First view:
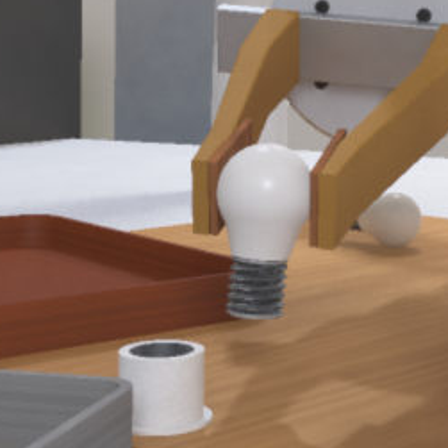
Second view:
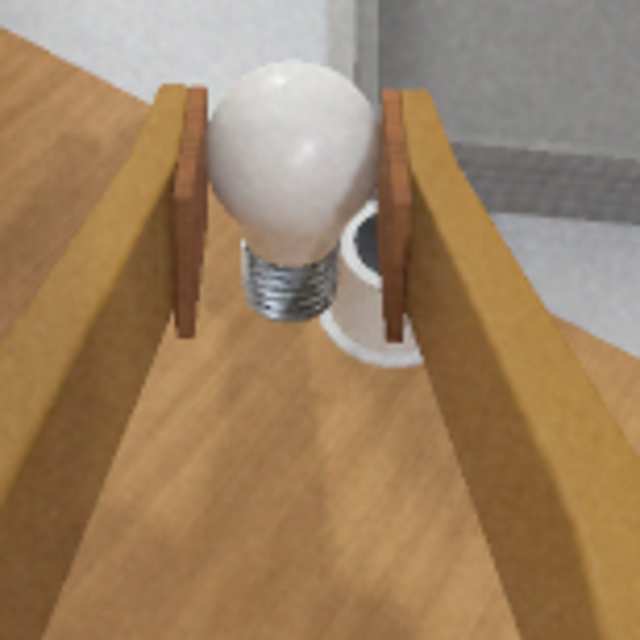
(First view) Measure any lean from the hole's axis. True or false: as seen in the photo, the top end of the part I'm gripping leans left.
False
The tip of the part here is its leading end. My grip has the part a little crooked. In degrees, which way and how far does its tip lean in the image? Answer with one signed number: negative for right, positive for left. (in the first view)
5°
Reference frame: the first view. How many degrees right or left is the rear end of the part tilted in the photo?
5° right.
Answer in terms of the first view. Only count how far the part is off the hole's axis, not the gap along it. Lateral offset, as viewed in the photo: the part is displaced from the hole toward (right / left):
Right
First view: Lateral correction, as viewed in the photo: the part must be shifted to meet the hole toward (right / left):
Left
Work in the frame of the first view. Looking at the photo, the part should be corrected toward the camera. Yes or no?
Yes
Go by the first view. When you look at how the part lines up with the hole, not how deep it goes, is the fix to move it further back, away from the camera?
No
